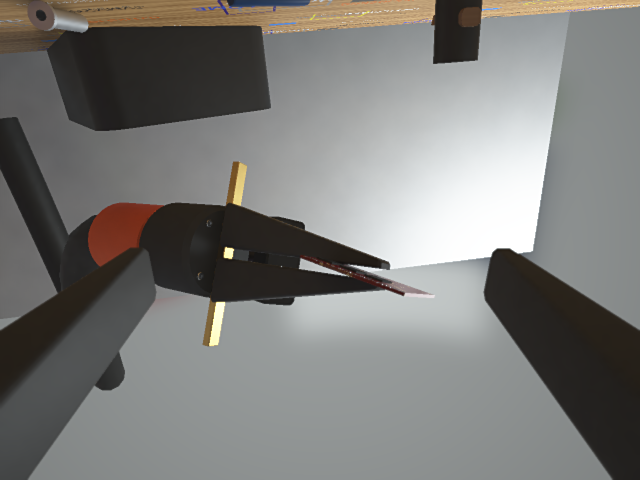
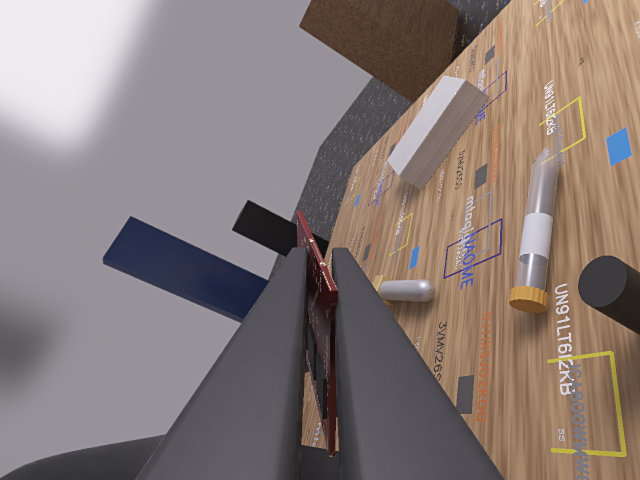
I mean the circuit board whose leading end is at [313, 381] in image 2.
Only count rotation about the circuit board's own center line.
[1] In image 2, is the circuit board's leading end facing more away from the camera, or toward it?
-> Away

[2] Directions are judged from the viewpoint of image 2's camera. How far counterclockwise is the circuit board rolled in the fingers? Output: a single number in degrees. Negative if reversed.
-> 10

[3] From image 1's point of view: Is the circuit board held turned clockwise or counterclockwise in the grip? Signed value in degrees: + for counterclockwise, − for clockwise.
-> -10

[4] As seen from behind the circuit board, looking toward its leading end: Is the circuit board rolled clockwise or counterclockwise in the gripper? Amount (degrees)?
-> Counterclockwise, 10°

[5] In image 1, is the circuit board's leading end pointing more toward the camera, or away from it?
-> Toward

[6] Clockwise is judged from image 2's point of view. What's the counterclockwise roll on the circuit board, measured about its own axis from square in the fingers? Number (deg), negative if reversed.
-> 10
